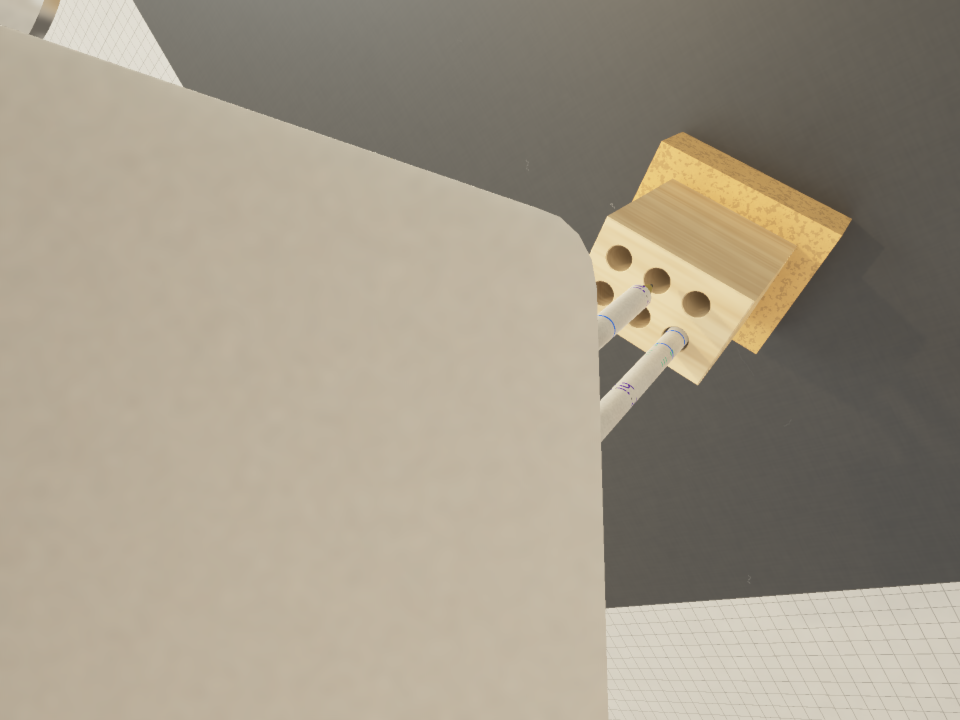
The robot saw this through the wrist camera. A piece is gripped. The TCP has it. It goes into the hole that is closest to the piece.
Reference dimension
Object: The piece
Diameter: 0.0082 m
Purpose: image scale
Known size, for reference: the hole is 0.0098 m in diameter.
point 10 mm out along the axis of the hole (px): (646, 290)
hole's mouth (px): (656, 281)

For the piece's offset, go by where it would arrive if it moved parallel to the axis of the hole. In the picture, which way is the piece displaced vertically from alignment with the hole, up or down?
Up
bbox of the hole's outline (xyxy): [643, 268, 670, 294]
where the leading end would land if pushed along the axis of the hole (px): (663, 275)
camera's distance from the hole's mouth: 25.3 cm
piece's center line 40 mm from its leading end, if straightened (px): (603, 326)
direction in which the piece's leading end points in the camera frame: [0.55, -0.39, 0.74]

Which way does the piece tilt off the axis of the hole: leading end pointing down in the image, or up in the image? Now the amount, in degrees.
down, 0.1°

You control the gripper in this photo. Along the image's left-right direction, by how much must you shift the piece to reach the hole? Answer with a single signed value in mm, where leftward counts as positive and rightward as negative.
+2.1 mm

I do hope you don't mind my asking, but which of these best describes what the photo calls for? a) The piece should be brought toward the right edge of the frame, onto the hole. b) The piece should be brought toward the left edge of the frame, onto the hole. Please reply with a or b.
b
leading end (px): (651, 285)
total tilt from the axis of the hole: 0.3°
